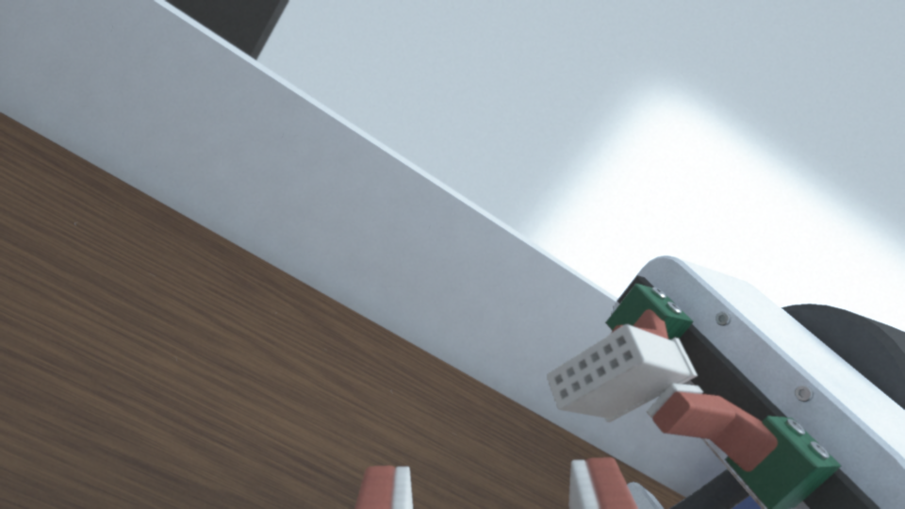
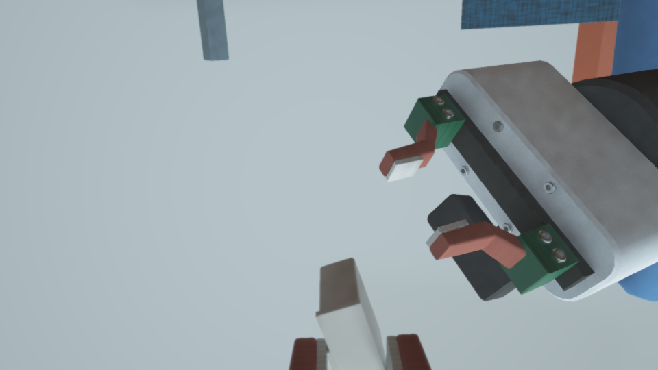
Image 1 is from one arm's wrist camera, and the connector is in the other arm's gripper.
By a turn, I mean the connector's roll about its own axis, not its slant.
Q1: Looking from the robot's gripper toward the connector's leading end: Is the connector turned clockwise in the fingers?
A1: No
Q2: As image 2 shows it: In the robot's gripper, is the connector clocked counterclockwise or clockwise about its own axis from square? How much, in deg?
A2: Counterclockwise, 17°
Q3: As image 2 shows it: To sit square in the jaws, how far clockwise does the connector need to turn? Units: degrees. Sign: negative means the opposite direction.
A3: 17
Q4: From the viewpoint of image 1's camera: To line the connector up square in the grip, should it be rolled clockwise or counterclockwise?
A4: Counterclockwise
